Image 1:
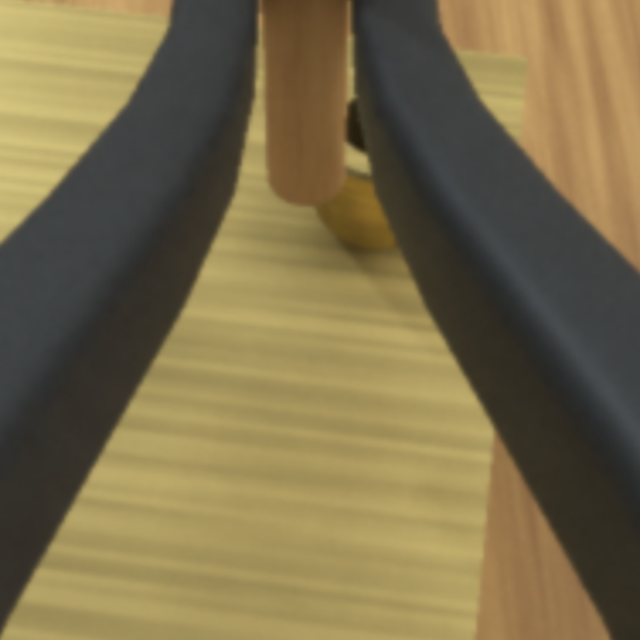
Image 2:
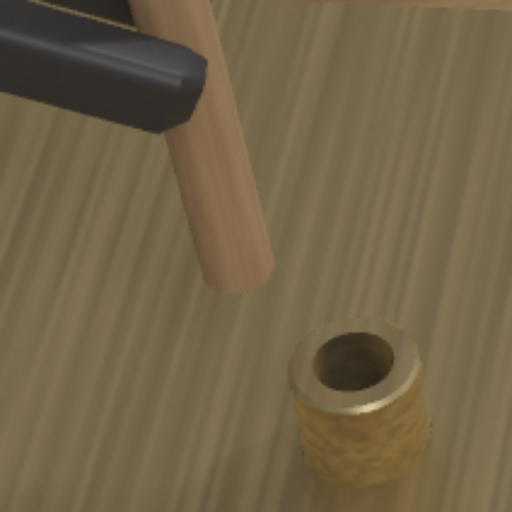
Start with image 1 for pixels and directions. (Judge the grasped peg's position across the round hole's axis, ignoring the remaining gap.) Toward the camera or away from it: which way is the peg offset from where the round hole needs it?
Toward
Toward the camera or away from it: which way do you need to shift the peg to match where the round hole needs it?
Away
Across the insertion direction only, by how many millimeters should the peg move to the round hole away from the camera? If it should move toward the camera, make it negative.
+9.2 mm
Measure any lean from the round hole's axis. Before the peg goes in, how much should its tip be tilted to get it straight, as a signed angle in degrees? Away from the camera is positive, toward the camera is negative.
-2°
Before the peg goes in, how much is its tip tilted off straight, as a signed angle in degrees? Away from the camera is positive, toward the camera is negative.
+2°
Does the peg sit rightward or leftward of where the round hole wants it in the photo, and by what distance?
Leftward, 5.8 mm
